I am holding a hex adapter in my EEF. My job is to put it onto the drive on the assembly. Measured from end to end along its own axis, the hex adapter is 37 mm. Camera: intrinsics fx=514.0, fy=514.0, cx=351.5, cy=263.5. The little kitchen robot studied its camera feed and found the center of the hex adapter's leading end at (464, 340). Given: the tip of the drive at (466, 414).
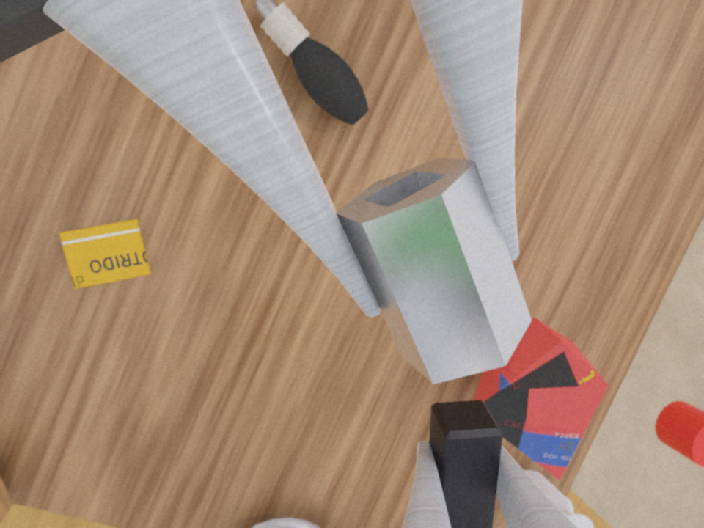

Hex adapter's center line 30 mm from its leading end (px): (416, 218)
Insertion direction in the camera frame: [0.00, 0.95, 0.33]
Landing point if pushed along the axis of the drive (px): (459, 403)
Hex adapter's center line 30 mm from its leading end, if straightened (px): (475, 204)
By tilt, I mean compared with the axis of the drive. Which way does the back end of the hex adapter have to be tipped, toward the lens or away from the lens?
Away from the lens
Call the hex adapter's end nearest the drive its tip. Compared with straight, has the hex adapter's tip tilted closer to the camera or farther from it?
Farther from the camera.
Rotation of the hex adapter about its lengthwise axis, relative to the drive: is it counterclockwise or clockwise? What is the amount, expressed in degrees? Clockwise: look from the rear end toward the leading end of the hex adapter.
Counterclockwise, 15 degrees
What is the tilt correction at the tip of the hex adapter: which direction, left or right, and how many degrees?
Left, 22°
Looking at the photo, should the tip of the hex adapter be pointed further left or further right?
It should be pointed further left.
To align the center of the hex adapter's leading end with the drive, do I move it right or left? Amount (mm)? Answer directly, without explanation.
Right, 2 mm
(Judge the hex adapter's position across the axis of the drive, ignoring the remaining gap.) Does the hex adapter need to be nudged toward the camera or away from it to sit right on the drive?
Toward it
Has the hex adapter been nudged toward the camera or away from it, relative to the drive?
Away from it
